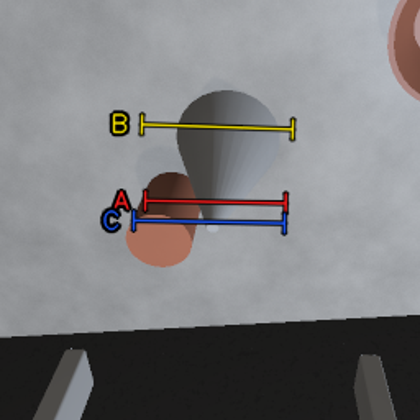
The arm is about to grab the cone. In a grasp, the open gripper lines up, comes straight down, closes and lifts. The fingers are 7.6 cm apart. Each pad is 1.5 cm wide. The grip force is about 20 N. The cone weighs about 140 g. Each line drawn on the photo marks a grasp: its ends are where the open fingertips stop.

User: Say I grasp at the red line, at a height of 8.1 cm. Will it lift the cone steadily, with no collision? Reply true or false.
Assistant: true
